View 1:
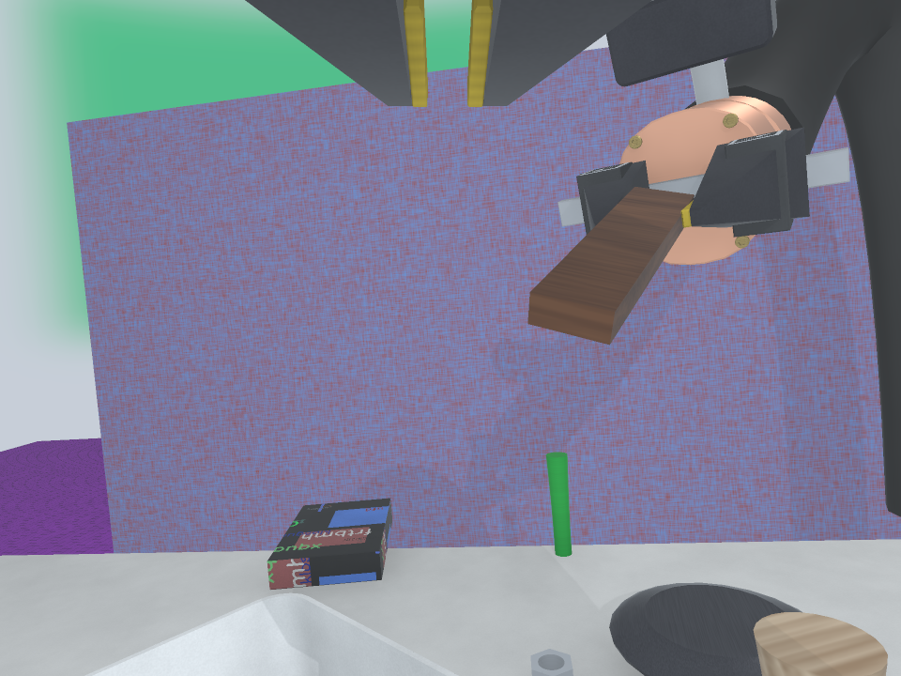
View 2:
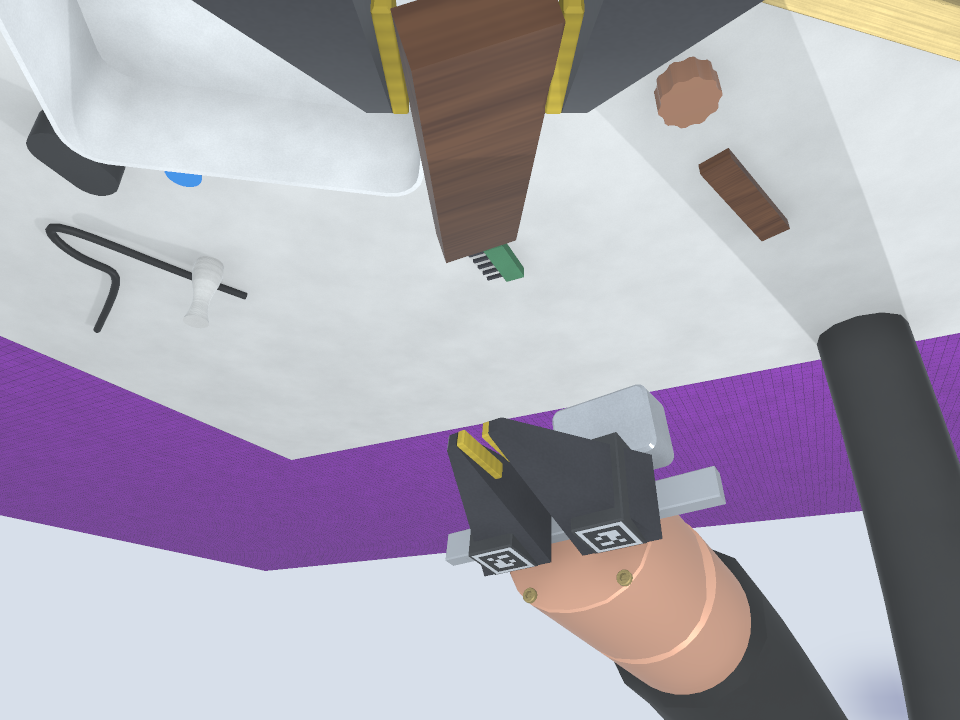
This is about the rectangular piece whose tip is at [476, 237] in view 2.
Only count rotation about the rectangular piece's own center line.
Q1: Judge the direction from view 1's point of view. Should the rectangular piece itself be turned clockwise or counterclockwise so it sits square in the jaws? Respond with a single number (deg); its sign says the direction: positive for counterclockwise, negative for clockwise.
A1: 19

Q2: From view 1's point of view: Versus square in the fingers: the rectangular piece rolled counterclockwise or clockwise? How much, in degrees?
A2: 19° clockwise
